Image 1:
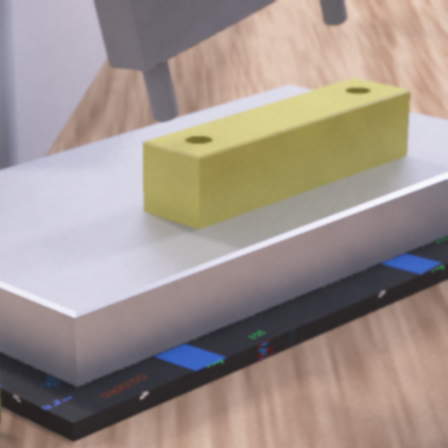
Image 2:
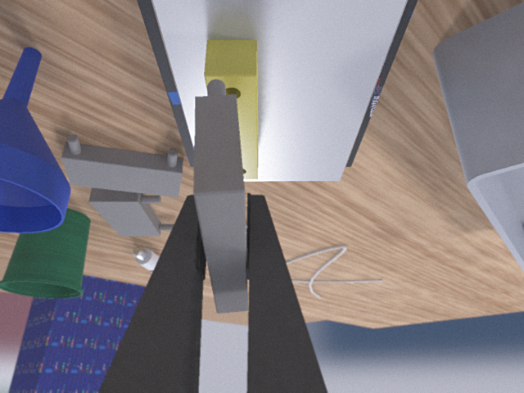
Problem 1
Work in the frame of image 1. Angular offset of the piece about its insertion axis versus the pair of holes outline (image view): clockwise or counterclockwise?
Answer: clockwise
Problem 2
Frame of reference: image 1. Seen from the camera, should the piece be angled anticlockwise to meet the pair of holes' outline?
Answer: Yes
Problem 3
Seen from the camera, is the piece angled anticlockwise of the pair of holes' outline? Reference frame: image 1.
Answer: No
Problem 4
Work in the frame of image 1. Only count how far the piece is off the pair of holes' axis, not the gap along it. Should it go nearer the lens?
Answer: No
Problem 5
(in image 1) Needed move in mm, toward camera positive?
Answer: -11 mm
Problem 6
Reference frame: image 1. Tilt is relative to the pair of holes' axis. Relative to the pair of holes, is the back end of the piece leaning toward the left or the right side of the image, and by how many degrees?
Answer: Toward the left side, 12 degrees
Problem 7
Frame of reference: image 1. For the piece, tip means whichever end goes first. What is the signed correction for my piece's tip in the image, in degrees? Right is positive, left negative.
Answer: -12°
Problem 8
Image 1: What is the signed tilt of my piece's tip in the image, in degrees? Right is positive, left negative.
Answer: 12°
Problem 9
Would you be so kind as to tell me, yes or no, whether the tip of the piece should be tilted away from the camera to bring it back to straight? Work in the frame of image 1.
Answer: No
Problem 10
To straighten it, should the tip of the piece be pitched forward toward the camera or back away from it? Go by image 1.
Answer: The tip should be pitched forward toward the camera.
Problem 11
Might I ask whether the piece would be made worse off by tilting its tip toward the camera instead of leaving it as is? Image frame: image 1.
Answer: No
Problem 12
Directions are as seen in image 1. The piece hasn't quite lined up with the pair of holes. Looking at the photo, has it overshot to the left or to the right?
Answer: It has overshot to the left.
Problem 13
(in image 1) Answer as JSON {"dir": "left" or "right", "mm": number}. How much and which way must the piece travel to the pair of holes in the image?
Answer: {"dir": "right", "mm": 5}
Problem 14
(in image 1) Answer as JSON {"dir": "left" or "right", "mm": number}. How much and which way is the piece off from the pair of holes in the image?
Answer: {"dir": "left", "mm": 5}
